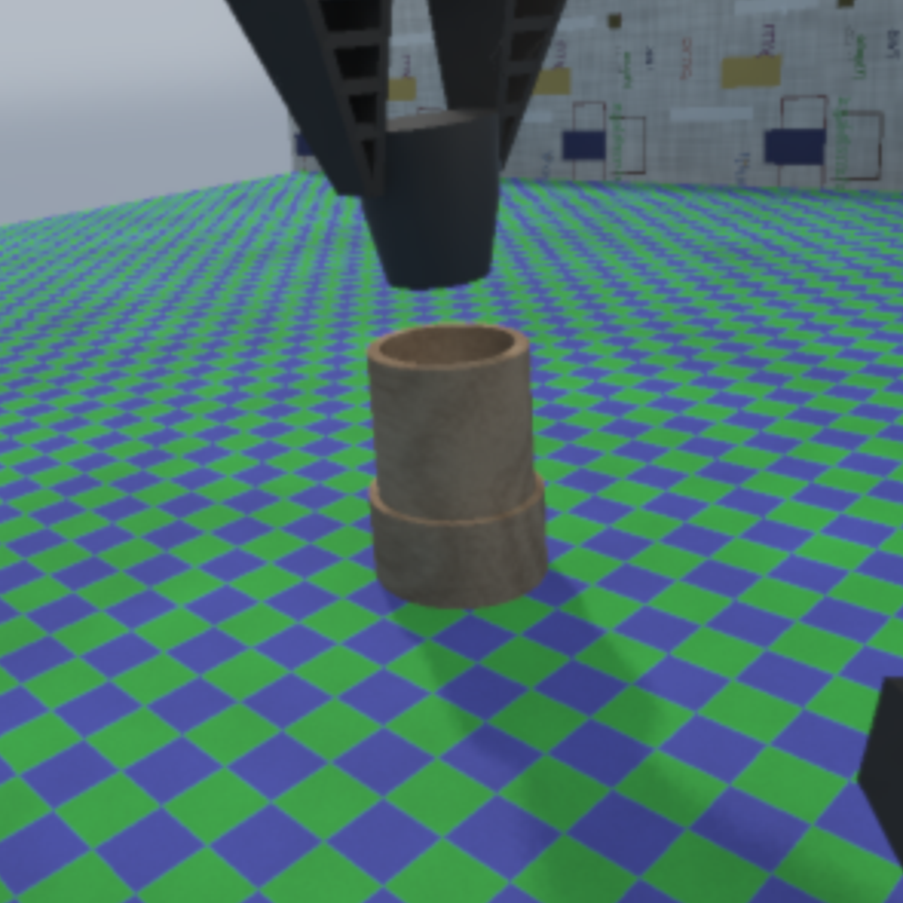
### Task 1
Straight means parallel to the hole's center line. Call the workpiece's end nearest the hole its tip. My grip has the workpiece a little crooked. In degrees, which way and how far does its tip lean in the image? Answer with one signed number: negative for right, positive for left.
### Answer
-3°
